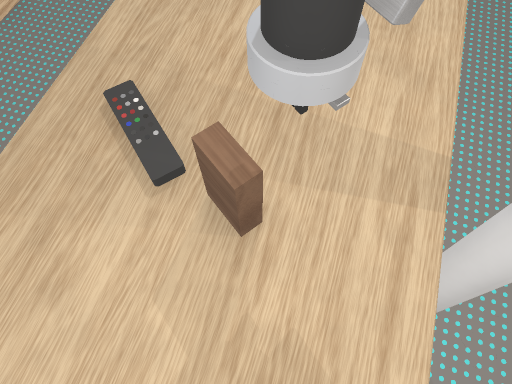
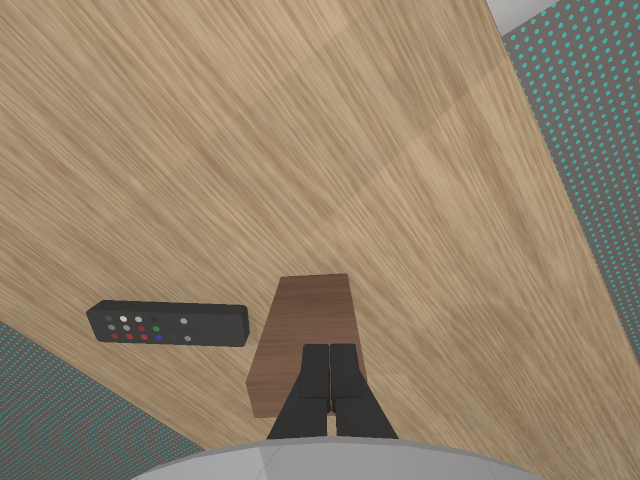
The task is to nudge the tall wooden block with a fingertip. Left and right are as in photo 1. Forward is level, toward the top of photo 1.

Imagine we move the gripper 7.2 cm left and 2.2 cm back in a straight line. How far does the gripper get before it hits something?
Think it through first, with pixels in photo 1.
Path of the gripper's tip: (297, 106) to (214, 127)
Height above the table: 14.9 cm to 14.9 cm
Nothing is in the way.
Answer: All the way
